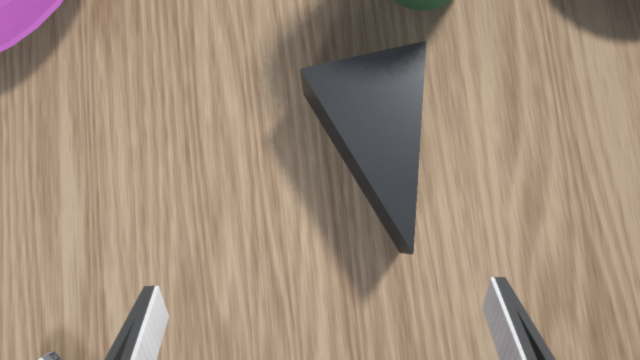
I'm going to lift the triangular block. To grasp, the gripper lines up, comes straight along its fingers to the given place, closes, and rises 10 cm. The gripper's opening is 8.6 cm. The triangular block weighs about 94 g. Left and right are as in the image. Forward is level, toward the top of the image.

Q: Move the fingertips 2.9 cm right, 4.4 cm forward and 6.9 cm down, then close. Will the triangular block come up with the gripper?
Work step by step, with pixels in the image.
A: Open fingertips: (291, 176) and (494, 170)
Their height above the table: 4.7 cm
Way in: clear.
Between the pads: nothing. They close 0.7 cm short of it.
Answer: No

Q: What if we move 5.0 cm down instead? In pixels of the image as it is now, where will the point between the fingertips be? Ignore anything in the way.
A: (324, 282)

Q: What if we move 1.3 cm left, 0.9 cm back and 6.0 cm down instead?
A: (290, 304)
